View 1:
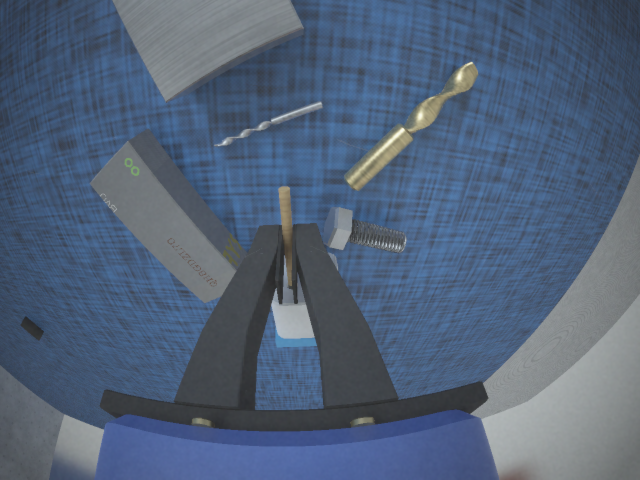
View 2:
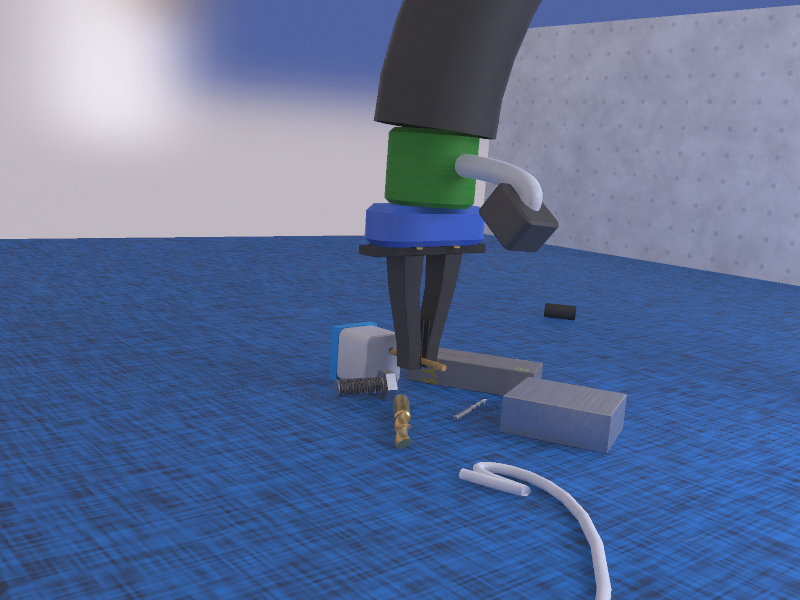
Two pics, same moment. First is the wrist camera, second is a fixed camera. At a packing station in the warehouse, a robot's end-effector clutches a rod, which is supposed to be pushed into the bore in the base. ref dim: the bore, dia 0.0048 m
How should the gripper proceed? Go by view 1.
It's lined up and straight, so guide it straight in.

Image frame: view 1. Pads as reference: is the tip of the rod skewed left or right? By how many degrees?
0 degrees

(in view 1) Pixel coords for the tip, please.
[292, 282]

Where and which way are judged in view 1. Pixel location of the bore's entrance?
[292, 284]

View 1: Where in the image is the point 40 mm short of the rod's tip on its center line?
[285, 210]

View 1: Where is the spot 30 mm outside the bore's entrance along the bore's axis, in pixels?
[287, 234]

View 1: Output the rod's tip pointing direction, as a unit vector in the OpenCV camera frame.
[-0.01, 0.79, 0.62]

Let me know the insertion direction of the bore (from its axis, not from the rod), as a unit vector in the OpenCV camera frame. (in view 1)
[-0.01, 0.79, 0.62]

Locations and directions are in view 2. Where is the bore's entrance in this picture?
[391, 351]

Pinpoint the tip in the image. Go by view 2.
[392, 351]

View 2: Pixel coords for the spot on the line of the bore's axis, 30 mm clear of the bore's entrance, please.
[422, 361]

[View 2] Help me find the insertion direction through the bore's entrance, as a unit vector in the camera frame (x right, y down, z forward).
[-0.68, -0.17, 0.71]

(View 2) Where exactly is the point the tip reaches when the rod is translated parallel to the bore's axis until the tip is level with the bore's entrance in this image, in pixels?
[391, 351]

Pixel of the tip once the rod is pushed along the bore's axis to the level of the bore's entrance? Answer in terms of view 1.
[292, 285]
